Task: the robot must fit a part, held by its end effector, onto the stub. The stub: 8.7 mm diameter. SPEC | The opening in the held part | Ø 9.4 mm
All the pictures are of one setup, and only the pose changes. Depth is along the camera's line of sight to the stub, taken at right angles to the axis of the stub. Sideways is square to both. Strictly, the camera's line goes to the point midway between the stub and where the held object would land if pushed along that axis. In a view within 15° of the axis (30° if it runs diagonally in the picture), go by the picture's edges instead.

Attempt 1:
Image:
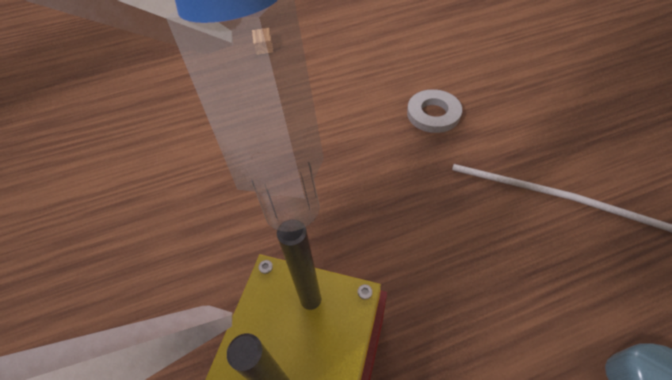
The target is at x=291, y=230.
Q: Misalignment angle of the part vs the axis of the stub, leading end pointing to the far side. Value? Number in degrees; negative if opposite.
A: -10.6
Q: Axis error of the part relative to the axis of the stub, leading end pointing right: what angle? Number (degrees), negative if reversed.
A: 1.1
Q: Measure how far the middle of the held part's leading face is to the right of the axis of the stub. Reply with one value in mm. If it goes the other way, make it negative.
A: 2
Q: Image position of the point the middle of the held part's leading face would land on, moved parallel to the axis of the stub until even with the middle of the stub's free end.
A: x=297, y=230
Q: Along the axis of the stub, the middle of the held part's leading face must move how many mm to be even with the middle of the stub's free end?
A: 11 mm

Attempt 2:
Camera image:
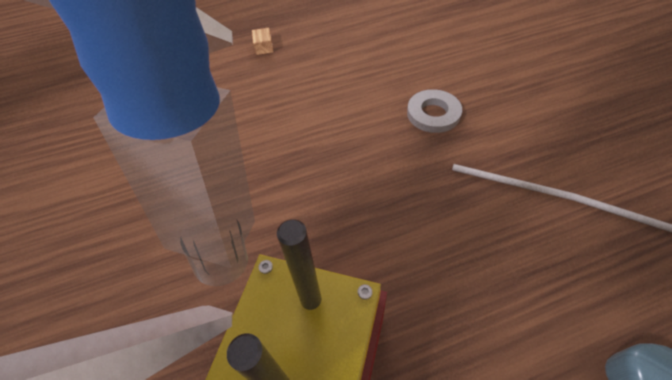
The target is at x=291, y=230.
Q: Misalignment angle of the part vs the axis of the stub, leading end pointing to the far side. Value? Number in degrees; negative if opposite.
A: -1.1
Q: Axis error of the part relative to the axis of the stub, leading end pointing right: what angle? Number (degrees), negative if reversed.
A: -7.0
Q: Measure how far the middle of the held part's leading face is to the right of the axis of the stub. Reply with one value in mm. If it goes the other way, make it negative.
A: -21
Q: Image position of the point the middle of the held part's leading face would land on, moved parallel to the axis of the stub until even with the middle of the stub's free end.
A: x=221, y=263
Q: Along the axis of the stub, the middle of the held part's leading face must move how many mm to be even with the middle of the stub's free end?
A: 1 mm

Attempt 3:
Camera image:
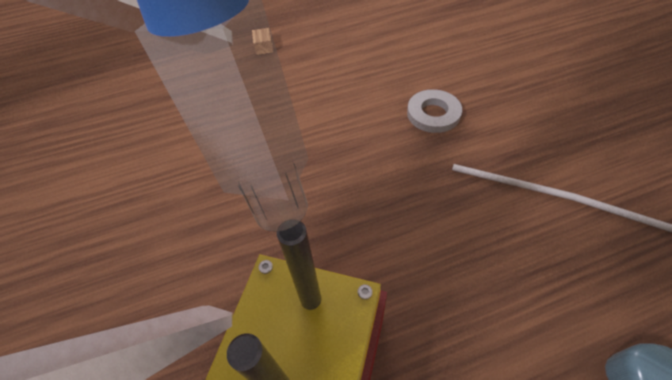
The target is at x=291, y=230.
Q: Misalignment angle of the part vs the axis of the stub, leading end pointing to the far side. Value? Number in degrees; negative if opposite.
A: -9.3
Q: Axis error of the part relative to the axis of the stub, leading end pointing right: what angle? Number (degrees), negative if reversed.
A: 4.0
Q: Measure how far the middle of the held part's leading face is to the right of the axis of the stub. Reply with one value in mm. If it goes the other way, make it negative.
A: -1
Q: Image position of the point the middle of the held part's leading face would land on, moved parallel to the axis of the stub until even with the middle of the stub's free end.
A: x=286, y=228
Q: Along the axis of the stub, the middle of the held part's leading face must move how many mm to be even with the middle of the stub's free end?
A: 10 mm

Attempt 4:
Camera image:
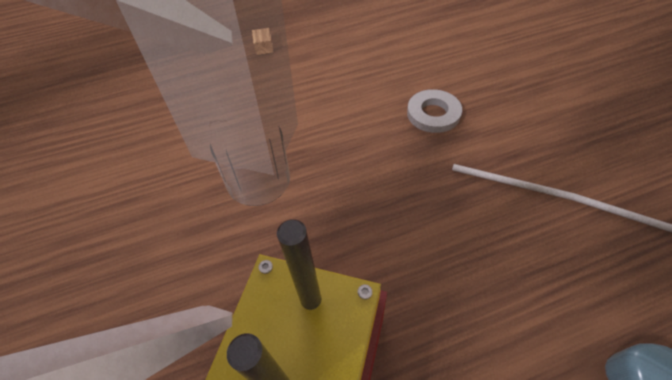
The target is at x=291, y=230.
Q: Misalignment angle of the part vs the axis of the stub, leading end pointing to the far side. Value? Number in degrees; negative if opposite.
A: 0.8
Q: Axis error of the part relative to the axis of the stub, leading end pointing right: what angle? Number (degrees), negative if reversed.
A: -1.7
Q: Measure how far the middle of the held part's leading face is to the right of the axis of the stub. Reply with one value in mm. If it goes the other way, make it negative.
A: -4
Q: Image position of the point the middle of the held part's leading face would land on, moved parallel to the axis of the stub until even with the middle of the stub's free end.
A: x=278, y=236
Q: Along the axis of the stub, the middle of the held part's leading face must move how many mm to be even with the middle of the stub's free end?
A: 27 mm
